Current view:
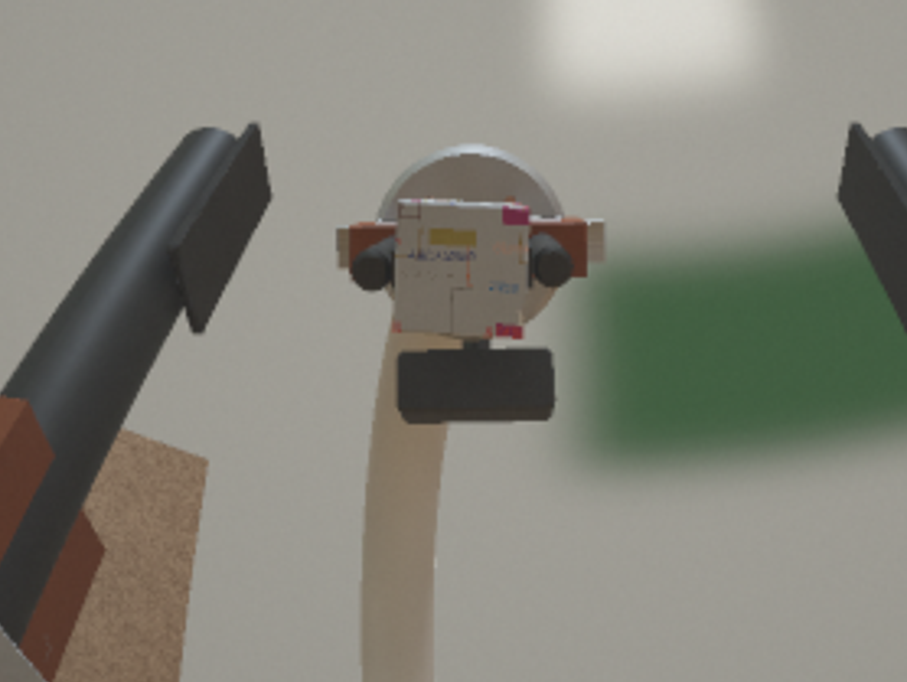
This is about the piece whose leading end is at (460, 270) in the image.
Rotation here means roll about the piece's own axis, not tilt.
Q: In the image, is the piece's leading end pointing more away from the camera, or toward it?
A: toward

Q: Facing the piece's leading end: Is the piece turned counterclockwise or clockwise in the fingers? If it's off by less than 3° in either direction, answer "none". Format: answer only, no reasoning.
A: clockwise
